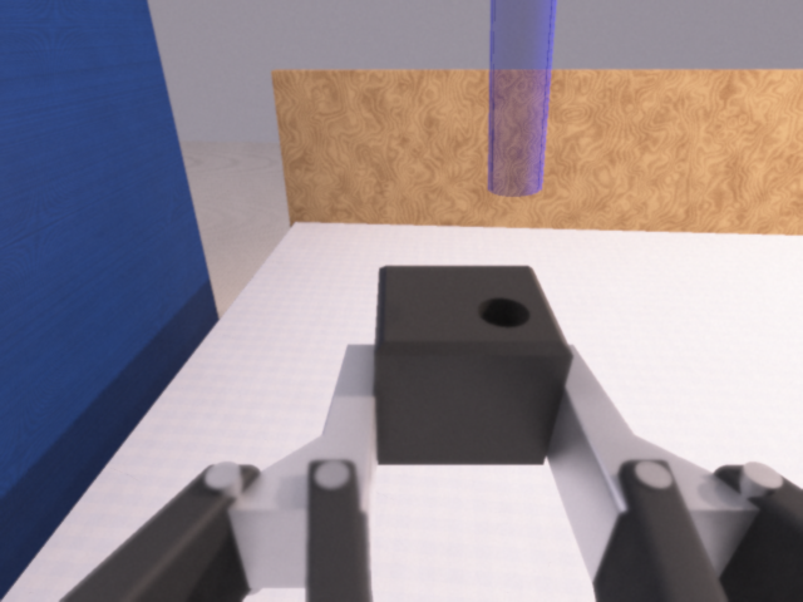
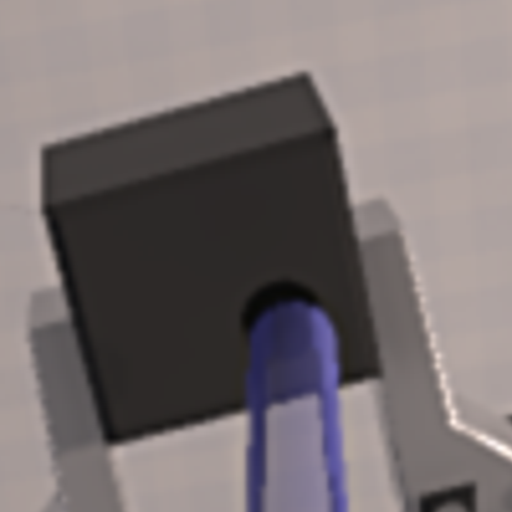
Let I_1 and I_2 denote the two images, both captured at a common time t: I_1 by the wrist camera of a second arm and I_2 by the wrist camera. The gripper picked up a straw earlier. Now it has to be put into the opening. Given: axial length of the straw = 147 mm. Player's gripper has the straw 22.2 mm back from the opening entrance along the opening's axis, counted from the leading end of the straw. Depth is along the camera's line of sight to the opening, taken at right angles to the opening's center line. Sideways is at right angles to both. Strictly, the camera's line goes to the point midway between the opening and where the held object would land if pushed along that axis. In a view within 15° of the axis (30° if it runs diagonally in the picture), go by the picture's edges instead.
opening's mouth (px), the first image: [503, 312]
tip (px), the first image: [514, 187]
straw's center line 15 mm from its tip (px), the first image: [519, 90]
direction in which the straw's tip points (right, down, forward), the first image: [0.09, 0.83, 0.55]
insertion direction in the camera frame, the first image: [0.00, 0.82, 0.57]
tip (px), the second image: [292, 344]
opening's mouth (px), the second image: [282, 321]
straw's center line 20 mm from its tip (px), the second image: [293, 409]
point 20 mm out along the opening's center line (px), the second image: [300, 379]
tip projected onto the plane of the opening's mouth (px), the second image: [273, 281]
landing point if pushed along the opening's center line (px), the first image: [498, 298]

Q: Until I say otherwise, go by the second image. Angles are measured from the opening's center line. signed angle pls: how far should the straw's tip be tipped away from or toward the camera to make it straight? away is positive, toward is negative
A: -2°

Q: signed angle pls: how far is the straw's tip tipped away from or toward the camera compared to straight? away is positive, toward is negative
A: +2°

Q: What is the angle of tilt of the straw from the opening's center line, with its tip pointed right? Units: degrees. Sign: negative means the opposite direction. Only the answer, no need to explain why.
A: 5

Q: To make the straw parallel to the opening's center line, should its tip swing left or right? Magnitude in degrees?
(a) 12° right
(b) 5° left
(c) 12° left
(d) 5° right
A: b

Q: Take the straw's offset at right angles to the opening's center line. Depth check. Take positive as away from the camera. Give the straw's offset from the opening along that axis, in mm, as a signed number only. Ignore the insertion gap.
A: -4.8

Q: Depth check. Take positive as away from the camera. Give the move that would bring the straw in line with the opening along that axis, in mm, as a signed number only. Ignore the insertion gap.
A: +4.8

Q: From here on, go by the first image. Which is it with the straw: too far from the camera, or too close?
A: Too far from the camera, 4.6 mm.

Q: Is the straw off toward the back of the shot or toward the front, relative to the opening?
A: Toward the back
